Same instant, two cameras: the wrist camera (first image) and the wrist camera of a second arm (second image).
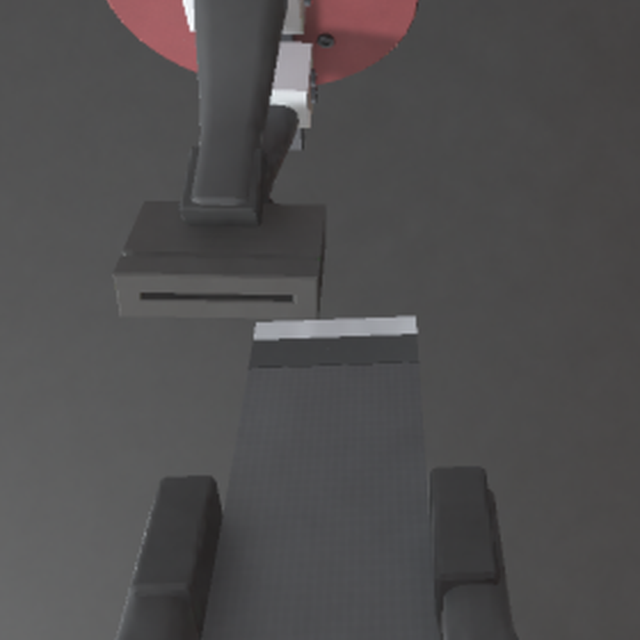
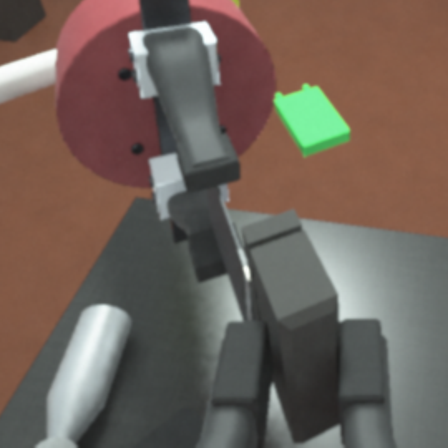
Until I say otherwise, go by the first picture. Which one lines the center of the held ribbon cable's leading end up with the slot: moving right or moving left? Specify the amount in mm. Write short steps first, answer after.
Tip at [336, 321], slot at [217, 298]
Gap along the axis ≈ 9.8 mm
Pushed straight in, it lands at [338, 282]
Its miss has a component of 117.0 px right
Scale that way ≈ 5.35 px/mm
Offset = 117.0 / 5.35 = 21.9 mm
Answer: 21.9 mm left
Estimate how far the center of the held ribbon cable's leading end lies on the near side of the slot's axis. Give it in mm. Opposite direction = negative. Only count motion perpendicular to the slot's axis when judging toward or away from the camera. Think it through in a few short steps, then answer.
The first picture: tip at [336, 321], slot at [217, 298]
The second picture: tip at [253, 319], slot at [275, 281]
Let g be the gap along the axis, d the offset away from the first picture's camera, and s the offset to the right in the first picture
s ≈ 21.9 mm
In the first picture it looks -0.1 mm out along the axis: 0.7 g + 0.71 d - 0.07 s = -0.1
In the second picture it looks -8.3 mm across the axis (right is positive): 1.0 d - 0.03 s = -8.3
Solving: g = 9.8 mm, d = -7.6 mm
Answer: 7.6
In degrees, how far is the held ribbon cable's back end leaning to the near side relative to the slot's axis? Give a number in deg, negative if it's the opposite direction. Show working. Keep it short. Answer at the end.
Tip at [336, 321]
30 mm back along its center line: [327, 478]
If it were straight, that would be at [326, 477]
The difference has a component of 0.8 px to the far side
At about 4.54 px/mm, that's 0.8 / 4.54 = 0.2 mm
Its back end leans asin(0.2 / 30) = 0° that way
Answer: 0
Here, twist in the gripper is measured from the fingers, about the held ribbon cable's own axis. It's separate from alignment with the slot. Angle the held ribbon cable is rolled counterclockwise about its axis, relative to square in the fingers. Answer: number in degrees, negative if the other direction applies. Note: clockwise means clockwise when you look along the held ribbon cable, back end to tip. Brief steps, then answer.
Across its tip, its midline runs from [257, 324] to [414, 318]
Square in the fingers, that would run from [257, 324] to [414, 318]
So it's rolled about 0°
Answer: 0
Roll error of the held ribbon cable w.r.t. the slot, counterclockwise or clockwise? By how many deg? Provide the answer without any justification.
4° counterclockwise
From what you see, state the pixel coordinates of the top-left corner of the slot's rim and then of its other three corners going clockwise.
[140, 293], [293, 296], [294, 302], [141, 300]
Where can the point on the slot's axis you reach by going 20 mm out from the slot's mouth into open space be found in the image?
[196, 384]
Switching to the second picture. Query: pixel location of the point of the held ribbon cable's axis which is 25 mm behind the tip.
[228, 247]
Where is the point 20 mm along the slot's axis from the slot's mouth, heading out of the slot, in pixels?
[249, 218]
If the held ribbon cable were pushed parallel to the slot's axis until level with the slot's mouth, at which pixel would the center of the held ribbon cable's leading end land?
[265, 354]
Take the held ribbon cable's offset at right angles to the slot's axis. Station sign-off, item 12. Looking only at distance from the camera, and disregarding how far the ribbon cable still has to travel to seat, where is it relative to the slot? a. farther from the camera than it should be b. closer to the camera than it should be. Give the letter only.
a
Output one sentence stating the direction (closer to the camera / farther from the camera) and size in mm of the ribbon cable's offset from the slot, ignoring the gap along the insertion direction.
The ribbon cable is 21.9 mm farther from the camera.
